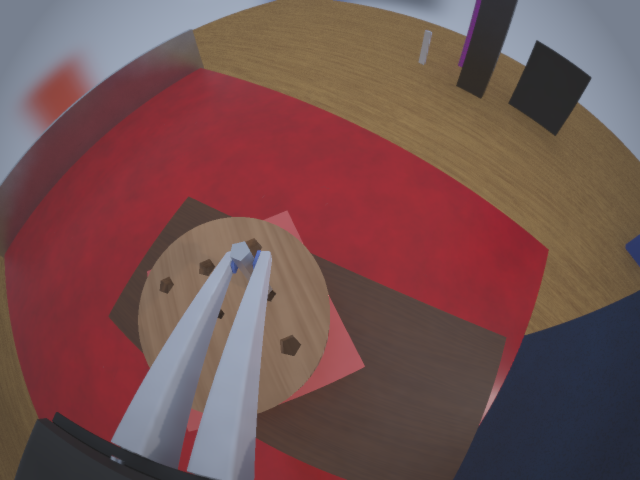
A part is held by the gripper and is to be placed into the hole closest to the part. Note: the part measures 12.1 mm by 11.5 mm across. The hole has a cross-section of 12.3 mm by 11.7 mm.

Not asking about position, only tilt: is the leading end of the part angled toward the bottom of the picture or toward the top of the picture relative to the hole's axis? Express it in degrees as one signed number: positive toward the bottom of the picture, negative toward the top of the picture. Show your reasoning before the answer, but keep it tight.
Leading end at (264, 288)
50 mm back along its center line: (248, 264)
If it were straight, that would be at (247, 265)
The difference has a component of 0.5 px toward the top of the picture
At about 1.51 px/mm, that's 0.5 / 1.51 = 0.3 mm
Its top leans asin(0.3 / 50) = 0° that way
Final answer: 0
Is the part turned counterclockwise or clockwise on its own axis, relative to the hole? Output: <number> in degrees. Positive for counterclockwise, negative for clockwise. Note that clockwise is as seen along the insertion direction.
-10
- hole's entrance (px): (268, 294)
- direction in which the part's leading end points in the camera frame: [0.01, 0.47, 0.88]
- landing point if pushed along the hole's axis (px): (267, 292)
